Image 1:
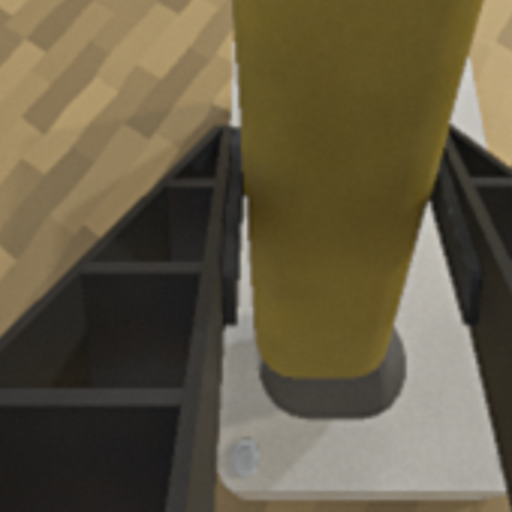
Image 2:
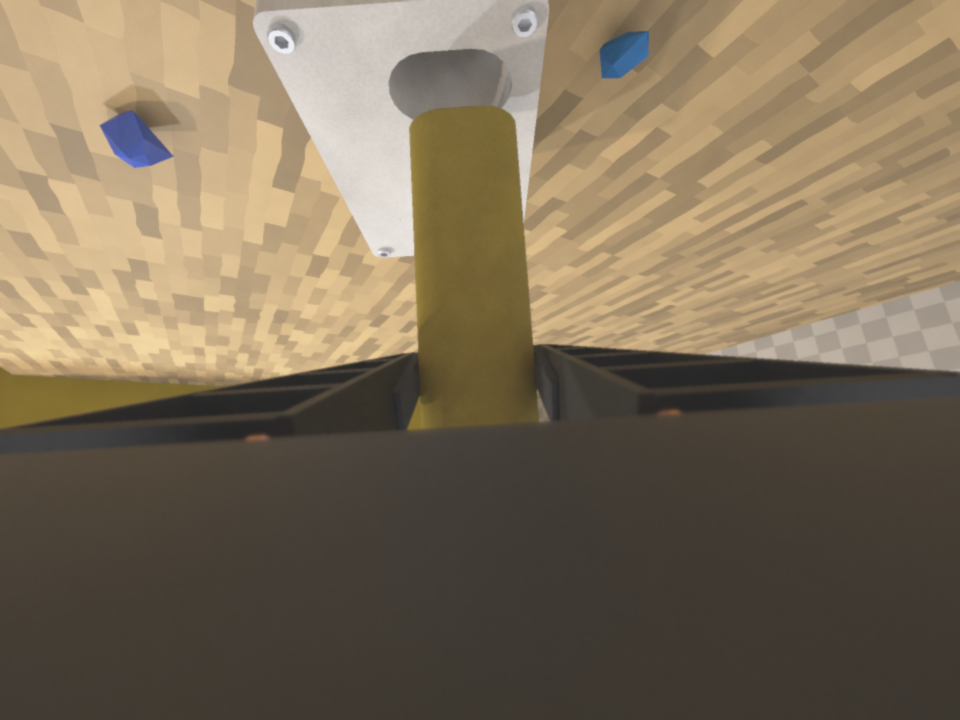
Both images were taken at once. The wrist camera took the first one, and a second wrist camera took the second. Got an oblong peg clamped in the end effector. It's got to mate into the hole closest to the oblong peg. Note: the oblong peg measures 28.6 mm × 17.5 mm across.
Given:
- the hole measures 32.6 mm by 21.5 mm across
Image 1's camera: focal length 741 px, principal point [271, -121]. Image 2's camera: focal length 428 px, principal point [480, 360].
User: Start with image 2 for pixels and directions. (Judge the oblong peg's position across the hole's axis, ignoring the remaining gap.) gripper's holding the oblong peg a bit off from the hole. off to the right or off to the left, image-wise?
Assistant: to the right
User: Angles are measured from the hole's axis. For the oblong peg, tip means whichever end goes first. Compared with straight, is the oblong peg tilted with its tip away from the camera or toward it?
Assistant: It's tilted with its tip toward the camera.
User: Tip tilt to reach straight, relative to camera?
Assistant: 7.7° away from the camera.
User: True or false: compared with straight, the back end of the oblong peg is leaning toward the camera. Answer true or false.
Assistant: false
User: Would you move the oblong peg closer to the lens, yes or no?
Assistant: Yes
